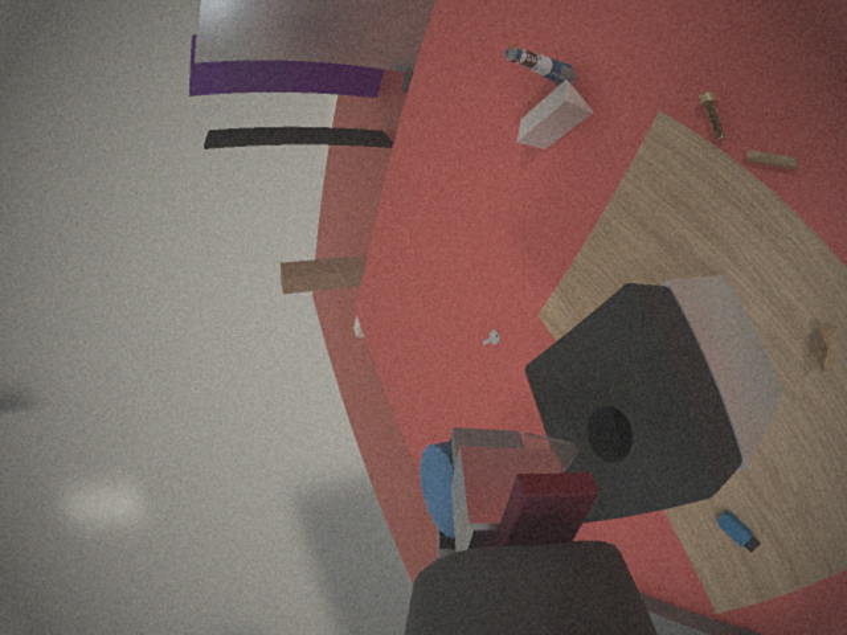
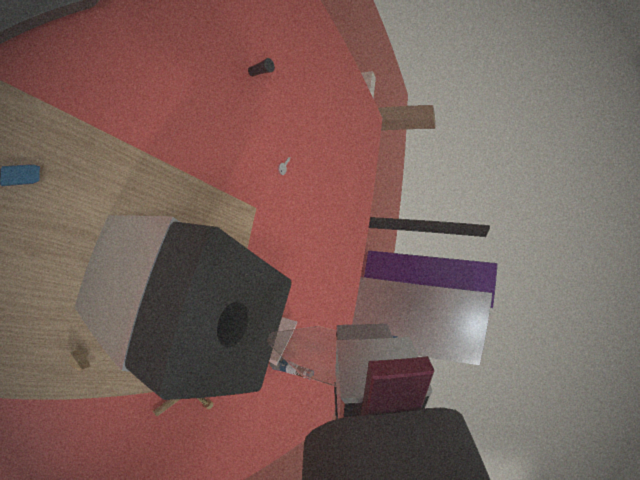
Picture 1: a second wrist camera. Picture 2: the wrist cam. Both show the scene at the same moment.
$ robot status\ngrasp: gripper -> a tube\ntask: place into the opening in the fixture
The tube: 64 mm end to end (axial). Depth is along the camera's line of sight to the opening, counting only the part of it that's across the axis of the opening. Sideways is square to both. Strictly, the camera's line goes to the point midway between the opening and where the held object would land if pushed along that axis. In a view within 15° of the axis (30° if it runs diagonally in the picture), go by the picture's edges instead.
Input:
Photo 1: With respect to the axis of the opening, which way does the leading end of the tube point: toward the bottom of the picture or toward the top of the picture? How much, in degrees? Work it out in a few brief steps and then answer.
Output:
Leading end at (571, 450)
50 mm back along its center line: (474, 482)
If it were straight, that would be at (473, 481)
The difference has a component of 1.3 px toward the bottom of the picture
At about 2.73 px/mm, that's 1.3 / 2.73 = 0.5 mm
Its tail end leans asin(0.5 / 50) = 1° that way, so its leading end points toward the top of the picture
Final answer: 1° up
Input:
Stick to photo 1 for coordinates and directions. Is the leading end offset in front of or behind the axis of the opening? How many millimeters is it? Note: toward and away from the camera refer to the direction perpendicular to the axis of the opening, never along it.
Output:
0.0 mm
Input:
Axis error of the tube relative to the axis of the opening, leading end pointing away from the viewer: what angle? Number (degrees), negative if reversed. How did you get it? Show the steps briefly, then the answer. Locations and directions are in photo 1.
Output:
If it were straight, the tube would be seen about 46° from end-on
It's seen about 46° from end-on
Its tail end leans 46 - 46 = 0°
Final answer: 0
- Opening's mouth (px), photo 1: (608, 434)
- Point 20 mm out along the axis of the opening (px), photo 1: (581, 445)
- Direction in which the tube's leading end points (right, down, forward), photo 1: [0.91, -0.04, 0.42]
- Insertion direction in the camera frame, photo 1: [0.91, -0.04, 0.41]
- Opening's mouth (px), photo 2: (233, 324)
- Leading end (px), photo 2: (270, 338)
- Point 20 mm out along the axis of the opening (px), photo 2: (261, 334)
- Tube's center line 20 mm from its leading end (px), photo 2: (304, 348)
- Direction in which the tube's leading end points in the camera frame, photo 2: [-0.91, -0.13, 0.39]
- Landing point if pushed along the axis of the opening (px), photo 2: (233, 324)
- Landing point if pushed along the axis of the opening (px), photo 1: (609, 435)
